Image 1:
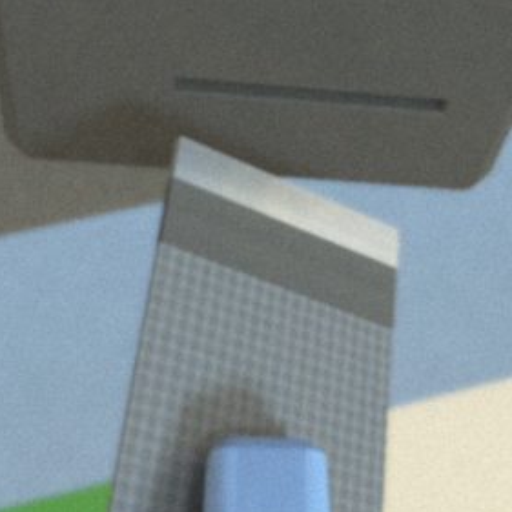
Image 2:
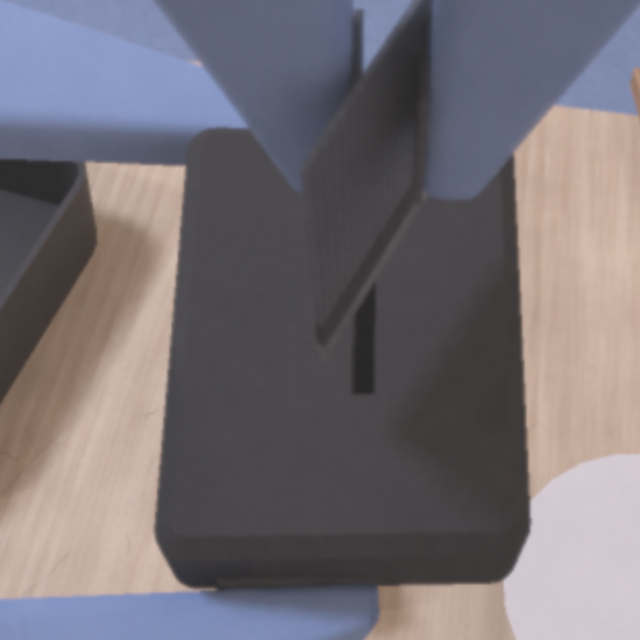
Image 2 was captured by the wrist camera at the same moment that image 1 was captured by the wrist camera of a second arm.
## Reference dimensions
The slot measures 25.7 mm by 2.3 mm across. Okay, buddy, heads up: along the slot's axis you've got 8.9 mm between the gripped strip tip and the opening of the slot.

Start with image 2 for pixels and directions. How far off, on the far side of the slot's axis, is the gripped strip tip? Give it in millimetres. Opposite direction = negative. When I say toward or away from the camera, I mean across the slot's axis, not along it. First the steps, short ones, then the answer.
Image 2: tip at (382, 260), slot at (365, 283)
Image 1: tip at (292, 187), slot at (311, 96)
Let g be the gap along the axis, d the offset away from image 2's camera, and s the offset to the right in image 2
s ≈ 1.7 mm
In image 2 it looks 2.4 mm out along the axis: 0.4 g + 0.92 d - 0.01 s = 2.4
In image 1 it looks 8.3 mm out along the axis: 0.84 g + 0.06 d + 0.55 s = 8.3
Solving: g = 8.9 mm, d = -1.2 mm
=> -1.2
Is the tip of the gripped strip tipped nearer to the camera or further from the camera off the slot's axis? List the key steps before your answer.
Tip at (382, 260)
30 mm back along its center line: (385, 134)
If it were straight, that would be at (386, 116)
The difference has a component of 17.4 px nearer to the camera
At about 9.96 px/mm, that's 17.4 / 9.96 = 1.7 mm
Its back end leans asin(1.7 / 30) = 3° that way, so its tip points further from the camera
=> Further
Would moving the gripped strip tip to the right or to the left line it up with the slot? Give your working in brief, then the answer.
Tip at (382, 260), slot at (365, 283)
Gap along the axis ≈ 8.9 mm
Pushed straight in, it lands at (380, 293)
Its miss has a component of 15.6 px to the right
Scale that way ≈ 8.97 px/mm
Offset = 15.6 / 8.97 = 1.7 mm
=> Left
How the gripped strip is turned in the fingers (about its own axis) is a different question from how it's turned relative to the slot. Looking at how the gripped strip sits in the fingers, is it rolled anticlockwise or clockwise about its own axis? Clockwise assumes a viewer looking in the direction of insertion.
Clockwise
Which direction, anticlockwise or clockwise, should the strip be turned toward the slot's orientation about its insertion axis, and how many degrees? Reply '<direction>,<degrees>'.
anticlockwise,30
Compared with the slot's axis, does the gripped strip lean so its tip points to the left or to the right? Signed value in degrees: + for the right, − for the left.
0
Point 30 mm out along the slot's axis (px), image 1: (299, 412)
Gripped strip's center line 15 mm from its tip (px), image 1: (274, 344)
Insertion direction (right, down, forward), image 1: [-0.01, -0.79, 0.61]
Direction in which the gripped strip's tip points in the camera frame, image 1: [0.05, -0.78, 0.62]
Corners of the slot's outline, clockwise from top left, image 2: (357, 181), (376, 182), (374, 392), (353, 392)
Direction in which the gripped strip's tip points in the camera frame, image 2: [-0.09, 0.43, 0.90]
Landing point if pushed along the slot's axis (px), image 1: (296, 105)
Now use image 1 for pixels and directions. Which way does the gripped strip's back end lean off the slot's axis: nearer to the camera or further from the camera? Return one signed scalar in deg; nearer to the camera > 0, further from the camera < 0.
1
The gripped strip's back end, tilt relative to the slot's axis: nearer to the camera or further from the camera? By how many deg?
1 degree nearer
